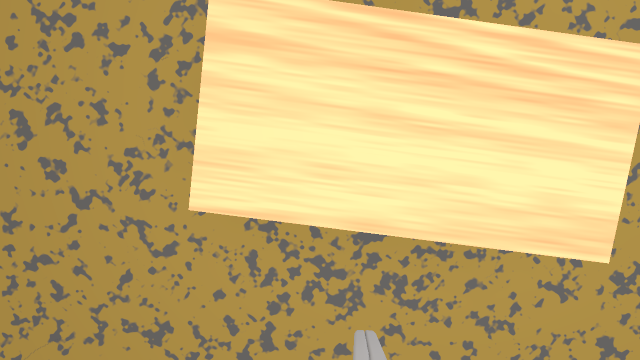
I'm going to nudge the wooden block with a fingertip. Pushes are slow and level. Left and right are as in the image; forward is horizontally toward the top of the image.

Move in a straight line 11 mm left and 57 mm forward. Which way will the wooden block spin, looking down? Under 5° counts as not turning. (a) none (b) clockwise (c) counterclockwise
b

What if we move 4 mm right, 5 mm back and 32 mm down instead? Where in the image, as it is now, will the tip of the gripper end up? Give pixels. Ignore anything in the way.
(364, 307)

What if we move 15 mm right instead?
(412, 334)

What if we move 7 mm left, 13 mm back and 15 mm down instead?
(339, 348)

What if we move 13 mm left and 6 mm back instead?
(323, 353)

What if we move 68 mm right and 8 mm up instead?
(591, 347)
